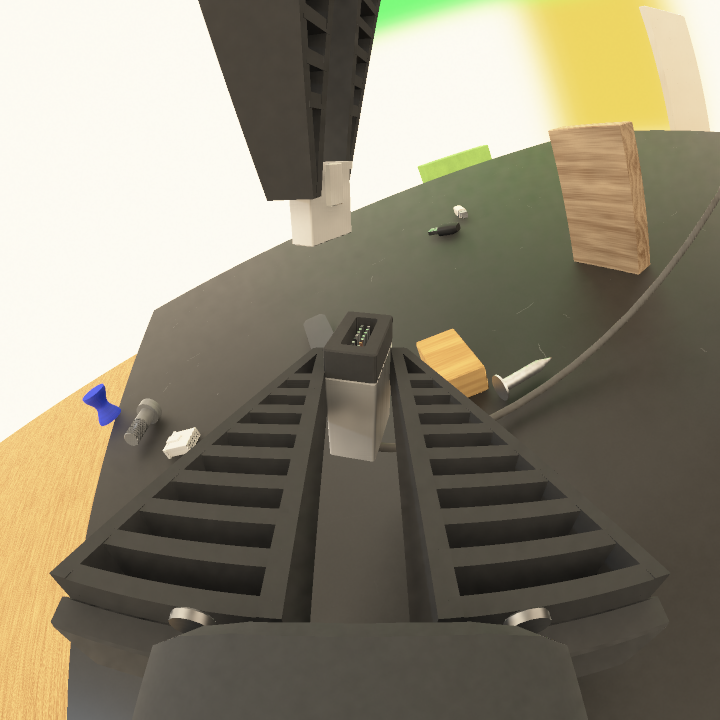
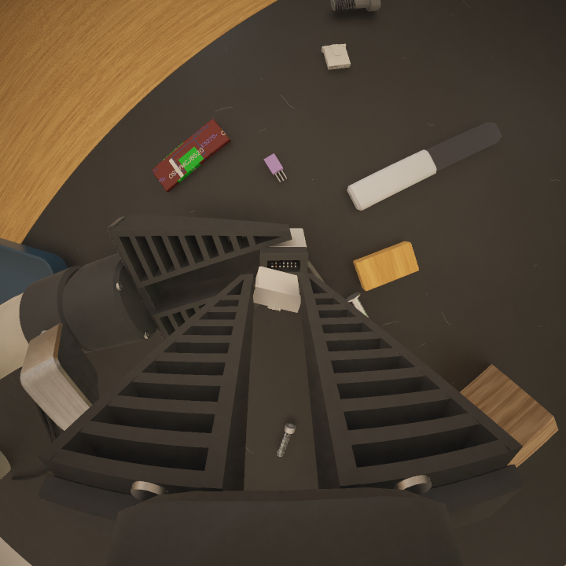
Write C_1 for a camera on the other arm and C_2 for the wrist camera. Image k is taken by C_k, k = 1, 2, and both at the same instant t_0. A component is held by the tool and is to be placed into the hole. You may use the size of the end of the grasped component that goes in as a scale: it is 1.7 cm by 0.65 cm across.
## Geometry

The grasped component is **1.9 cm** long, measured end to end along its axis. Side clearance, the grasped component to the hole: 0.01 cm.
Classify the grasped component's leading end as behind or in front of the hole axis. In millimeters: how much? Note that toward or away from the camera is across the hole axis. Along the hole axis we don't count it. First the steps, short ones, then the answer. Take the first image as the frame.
The first image: leading end at [323, 238], hole at [360, 330]
The second image: leading end at [276, 277], hole at [283, 266]
Let g be the gap along the axis, d the offset away from the first image's camera, and s the offset to the right in the first image
s ≈ -9.0 mm
In the first image it looks 23.3 mm out along the axis: 0.89 g + 0.45 d + 0.02 s = 23.3
In the second image it looks -3.3 mm across the axis (right is positive): 0.96 d + 0.26 s = -3.3
Solving: g = 26.9 mm, d = -1.0 mm
Final answer: 1.0 mm in front
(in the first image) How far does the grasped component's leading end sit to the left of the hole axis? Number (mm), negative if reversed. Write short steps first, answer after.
Leading end at [323, 238], hole at [360, 330]
Gap along the axis ≈ 26.8 mm
Pushed straight in, it lands at [327, 333]
Its miss has a component of 32.5 px to the left
Scale that way ≈ 3.61 px/mm
Offset = 32.5 / 3.61 = 9.0 mm
Final answer: +9.0
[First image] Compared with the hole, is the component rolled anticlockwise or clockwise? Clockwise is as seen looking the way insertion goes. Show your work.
Across its leading end, its midline runs from [313, 237] to [334, 239]
Matched to the hole, that would run from [311, 238] to [335, 238]
So it's rolled about 17° clockwise
Final answer: clockwise
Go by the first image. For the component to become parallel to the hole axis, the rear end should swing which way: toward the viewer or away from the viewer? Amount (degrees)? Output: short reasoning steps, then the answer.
If it were straight, the component would be seen about 76° from end-on
It's seen about 77° from end-on
Its rear end leans 77 - 76 = 1° away from the viewer, so its leading end points toward the viewer
Final answer: 1° toward
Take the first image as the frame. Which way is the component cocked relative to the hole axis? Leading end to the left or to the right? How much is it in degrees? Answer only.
1° right
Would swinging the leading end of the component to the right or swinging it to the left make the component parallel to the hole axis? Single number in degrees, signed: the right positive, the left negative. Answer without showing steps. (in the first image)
-1
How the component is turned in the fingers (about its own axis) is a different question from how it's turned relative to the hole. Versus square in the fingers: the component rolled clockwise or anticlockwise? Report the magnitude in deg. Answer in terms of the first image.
17° clockwise
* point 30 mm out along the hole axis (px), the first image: [359, 224]
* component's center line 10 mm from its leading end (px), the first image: [321, 199]
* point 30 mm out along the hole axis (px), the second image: [284, 297]
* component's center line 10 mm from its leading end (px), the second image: [276, 288]
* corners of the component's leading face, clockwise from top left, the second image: [259, 265], [297, 275], [293, 287], [255, 278]
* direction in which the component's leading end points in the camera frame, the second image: [-0.03, -0.48, 0.88]
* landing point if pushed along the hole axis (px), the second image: [276, 251]
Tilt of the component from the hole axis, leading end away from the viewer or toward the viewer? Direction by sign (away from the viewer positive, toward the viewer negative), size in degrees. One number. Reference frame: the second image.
+1
